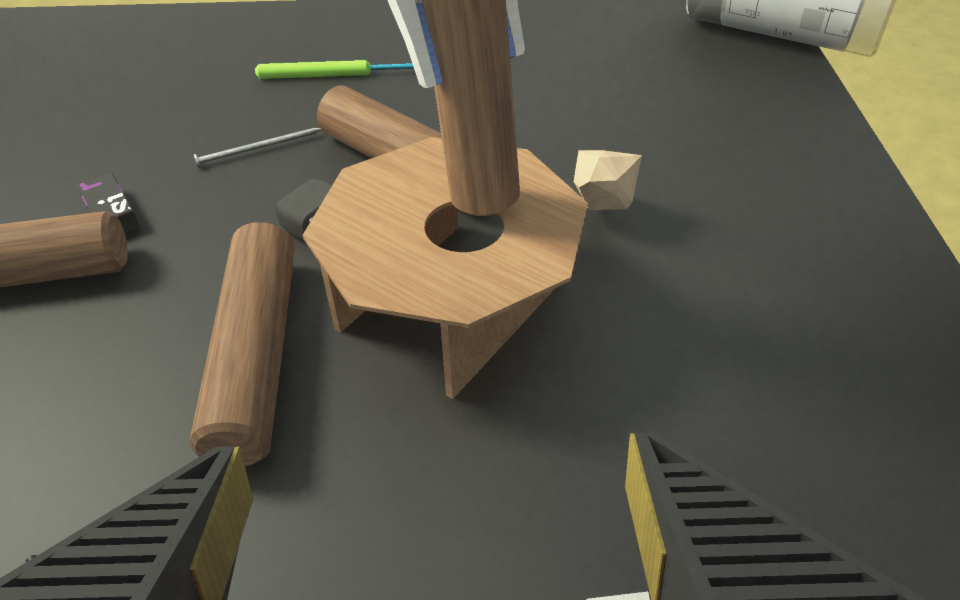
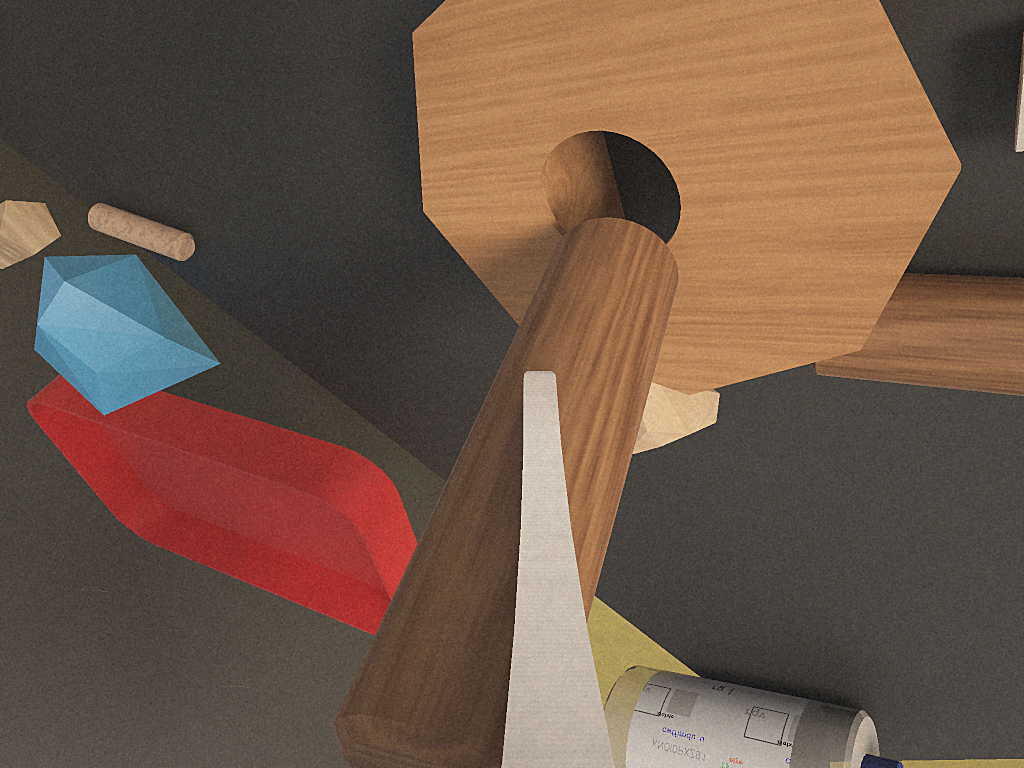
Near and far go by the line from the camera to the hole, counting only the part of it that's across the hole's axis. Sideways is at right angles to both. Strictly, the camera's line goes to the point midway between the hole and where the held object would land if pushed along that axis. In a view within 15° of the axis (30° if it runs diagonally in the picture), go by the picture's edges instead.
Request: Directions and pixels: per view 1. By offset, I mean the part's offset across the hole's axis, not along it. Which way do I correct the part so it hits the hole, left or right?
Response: left
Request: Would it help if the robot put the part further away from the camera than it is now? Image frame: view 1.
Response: No
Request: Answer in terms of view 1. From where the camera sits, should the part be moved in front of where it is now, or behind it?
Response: in front
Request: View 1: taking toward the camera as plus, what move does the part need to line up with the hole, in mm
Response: +9.9 mm
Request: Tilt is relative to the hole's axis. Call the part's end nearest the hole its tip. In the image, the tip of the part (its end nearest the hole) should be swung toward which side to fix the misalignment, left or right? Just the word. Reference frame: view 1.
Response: left
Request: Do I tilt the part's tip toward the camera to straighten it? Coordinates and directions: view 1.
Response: No.
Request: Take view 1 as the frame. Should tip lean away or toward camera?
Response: away
